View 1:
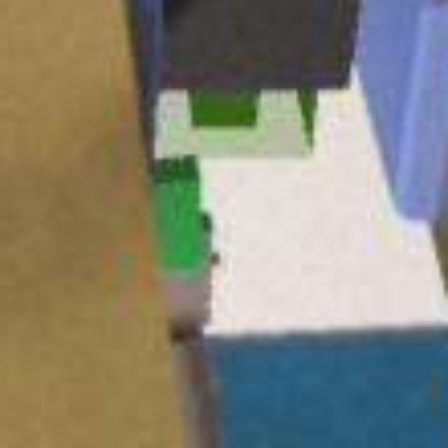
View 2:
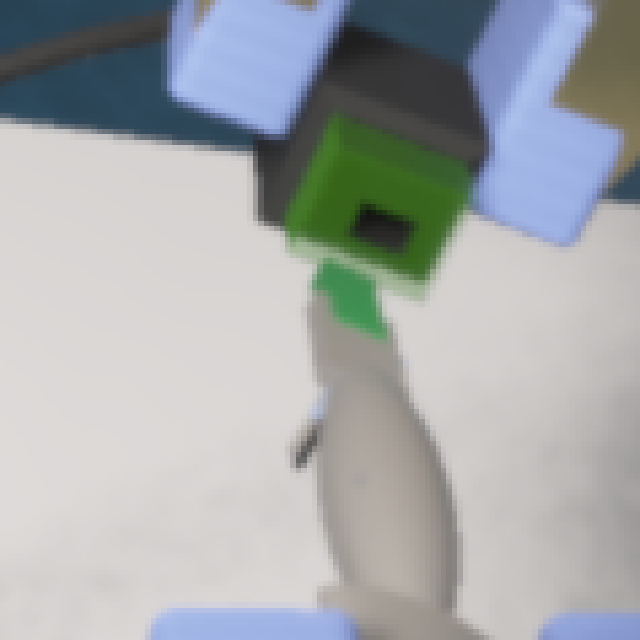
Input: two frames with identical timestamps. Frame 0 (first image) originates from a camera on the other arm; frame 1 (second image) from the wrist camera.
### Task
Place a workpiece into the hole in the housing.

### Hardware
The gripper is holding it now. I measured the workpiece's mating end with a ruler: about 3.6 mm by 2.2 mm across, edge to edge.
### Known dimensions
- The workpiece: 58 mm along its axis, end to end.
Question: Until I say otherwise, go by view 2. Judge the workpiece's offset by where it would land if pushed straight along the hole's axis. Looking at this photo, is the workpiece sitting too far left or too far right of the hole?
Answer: It's sitting too far left.
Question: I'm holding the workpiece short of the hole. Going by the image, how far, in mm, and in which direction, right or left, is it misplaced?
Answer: 3.2 mm, left
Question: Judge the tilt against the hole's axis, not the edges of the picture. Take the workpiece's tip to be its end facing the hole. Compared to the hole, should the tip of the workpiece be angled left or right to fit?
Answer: Right.
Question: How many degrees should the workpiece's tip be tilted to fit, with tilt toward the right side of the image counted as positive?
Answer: 2°
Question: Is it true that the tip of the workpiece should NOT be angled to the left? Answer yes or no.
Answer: yes
